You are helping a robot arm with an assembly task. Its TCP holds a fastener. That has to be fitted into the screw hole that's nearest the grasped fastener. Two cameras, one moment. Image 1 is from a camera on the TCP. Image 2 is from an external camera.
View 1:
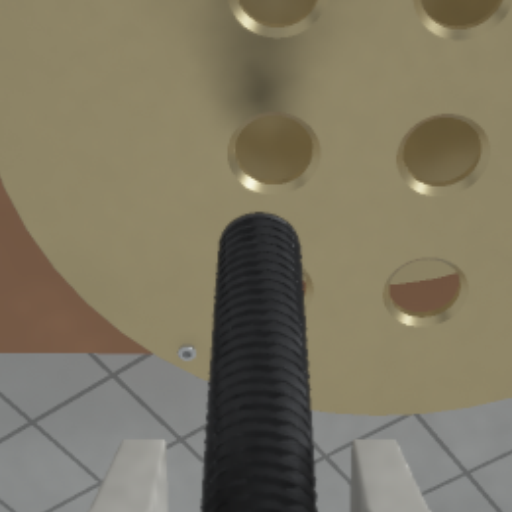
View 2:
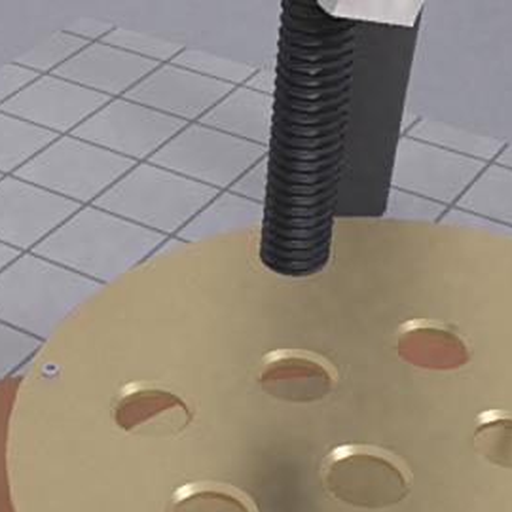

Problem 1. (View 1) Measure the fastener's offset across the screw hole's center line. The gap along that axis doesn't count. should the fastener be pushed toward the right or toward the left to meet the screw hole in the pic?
toward the right
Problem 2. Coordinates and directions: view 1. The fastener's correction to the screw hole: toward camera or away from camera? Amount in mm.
Toward camera, 2.9 mm.
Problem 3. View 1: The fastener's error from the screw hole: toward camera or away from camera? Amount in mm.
Away from camera, 2.9 mm.
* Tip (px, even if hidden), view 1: [259, 245]
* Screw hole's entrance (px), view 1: [274, 154]
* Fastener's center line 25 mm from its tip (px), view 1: [259, 308]
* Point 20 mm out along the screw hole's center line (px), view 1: [275, 191]
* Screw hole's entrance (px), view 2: [295, 374]
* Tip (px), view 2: [293, 257]
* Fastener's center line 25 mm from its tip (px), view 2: [302, 180]
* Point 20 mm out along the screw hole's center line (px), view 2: [302, 321]
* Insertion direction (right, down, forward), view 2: [0.01, 0.73, 0.68]
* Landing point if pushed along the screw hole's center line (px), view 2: [281, 369]
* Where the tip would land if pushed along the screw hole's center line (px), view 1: [259, 163]
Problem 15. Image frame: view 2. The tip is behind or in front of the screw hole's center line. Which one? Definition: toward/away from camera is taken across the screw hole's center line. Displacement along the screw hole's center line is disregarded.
Behind
